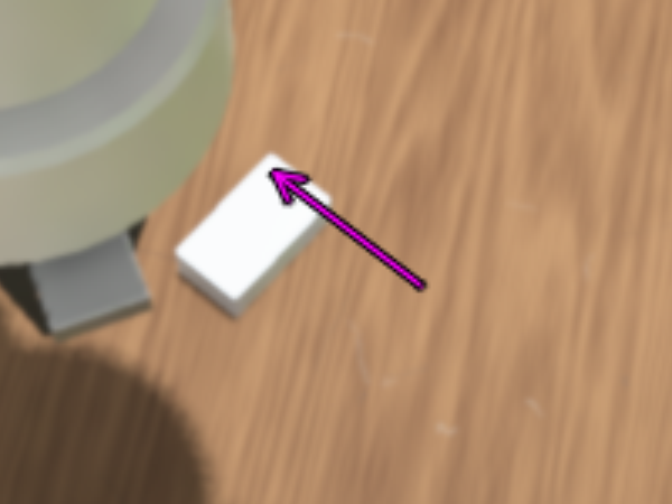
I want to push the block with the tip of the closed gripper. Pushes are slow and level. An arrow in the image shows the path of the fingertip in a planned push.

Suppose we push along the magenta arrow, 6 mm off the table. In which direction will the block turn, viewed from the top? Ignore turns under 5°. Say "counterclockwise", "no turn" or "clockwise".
counterclockwise
